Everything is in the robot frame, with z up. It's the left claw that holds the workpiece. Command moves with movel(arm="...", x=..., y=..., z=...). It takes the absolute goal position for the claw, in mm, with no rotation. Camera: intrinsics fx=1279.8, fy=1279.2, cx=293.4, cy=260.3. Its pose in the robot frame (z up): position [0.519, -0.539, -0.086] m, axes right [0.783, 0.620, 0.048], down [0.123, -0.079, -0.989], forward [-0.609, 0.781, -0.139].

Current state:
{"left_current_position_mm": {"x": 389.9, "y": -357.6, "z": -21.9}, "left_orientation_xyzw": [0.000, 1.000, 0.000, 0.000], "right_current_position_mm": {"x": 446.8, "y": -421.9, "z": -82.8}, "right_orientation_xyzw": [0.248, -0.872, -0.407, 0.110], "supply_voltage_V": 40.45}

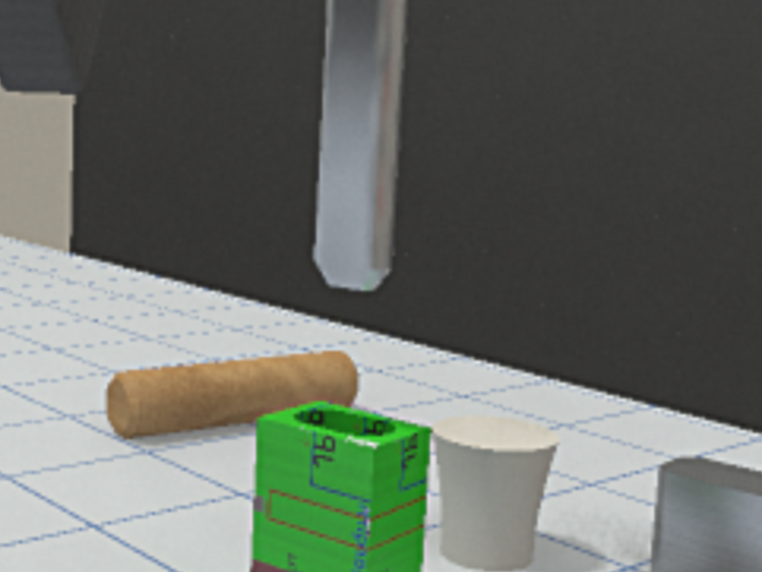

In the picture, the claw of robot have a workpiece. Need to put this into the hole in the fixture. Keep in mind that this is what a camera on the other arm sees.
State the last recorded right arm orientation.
[0.248, -0.872, -0.407, 0.110]
